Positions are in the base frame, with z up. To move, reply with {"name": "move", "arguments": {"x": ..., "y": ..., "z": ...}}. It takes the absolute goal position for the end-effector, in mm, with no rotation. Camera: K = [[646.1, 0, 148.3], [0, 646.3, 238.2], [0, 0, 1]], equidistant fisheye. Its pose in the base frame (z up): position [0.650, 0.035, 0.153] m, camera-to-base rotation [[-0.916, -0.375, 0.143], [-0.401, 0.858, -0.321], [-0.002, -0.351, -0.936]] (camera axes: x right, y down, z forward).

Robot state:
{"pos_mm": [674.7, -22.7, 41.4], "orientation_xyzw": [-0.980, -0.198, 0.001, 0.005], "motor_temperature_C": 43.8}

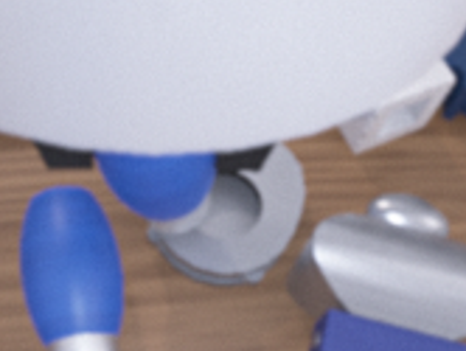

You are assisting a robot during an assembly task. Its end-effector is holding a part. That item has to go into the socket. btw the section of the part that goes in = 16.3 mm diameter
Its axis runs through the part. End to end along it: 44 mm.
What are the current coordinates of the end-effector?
[674.7, -22.7, 41.4]
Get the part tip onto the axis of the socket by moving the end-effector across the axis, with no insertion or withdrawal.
{"name": "move", "arguments": {"x": 664.3, "y": -28.5, "z": 41.4}}
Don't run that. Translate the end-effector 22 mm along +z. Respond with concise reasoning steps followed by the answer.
Now at [674.7, -22.7, 41.4]
Move by [0.0, 0.0, 22.0]
x: 674.7 + 0.0 = 674.7
y: -22.7 + 0.0 = -22.7
z: 41.4 + 22.0 = 63.4
Final answer: {"name": "move", "arguments": {"x": 674.7, "y": -22.7, "z": 63.4}}
